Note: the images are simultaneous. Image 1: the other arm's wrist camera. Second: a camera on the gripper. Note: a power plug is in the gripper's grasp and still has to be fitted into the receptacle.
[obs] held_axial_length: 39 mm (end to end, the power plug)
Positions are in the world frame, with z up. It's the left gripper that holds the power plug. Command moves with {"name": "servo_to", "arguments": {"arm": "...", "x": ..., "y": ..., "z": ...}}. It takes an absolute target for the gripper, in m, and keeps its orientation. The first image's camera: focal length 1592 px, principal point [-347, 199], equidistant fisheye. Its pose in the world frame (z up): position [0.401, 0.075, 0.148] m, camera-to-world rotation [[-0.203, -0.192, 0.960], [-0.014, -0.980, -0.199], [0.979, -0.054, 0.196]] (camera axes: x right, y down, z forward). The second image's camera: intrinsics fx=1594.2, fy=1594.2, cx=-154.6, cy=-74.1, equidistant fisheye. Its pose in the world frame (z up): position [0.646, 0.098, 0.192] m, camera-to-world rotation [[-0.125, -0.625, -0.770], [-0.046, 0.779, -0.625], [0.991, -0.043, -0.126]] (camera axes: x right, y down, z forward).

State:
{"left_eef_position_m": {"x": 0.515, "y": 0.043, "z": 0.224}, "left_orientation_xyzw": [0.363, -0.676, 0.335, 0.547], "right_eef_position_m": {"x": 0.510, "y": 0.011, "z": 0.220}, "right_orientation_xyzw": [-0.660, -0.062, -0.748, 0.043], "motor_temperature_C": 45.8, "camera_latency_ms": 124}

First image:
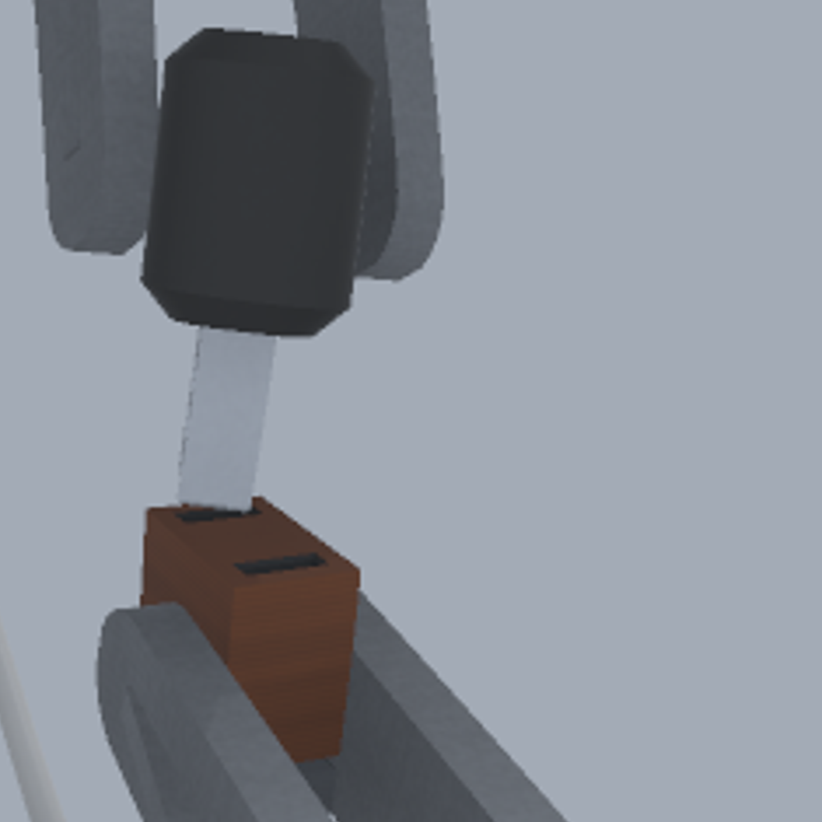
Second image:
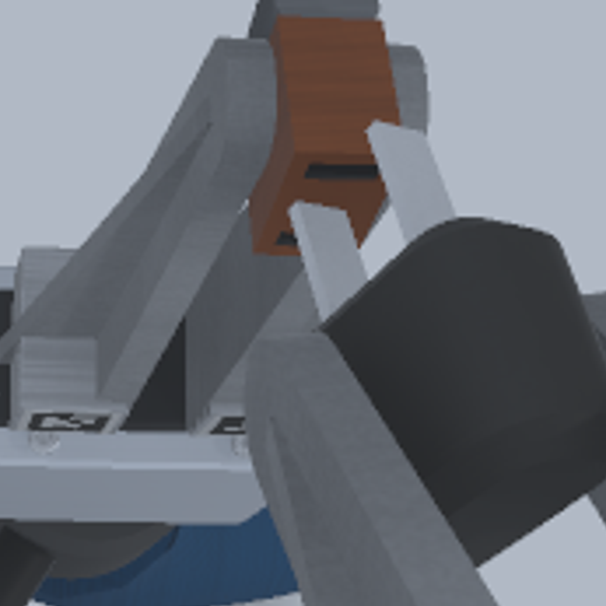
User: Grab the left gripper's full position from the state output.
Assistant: {"x": 0.515, "y": 0.043, "z": 0.224}
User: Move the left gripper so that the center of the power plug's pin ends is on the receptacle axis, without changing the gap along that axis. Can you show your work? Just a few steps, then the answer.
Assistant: Now at {"x": 0.515, "y": 0.043, "z": 0.224}
Move by {"x": -0.009, "y": 0.001, "z": -0.001}
x: 0.515 - 0.009 = 0.506
y: 0.043 + 0.001 = 0.044
z: 0.224 - 0.001 = 0.223
Answer: {"name": "servo_to", "arguments": {"arm": "left", "x": 0.506, "y": 0.044, "z": 0.223}}
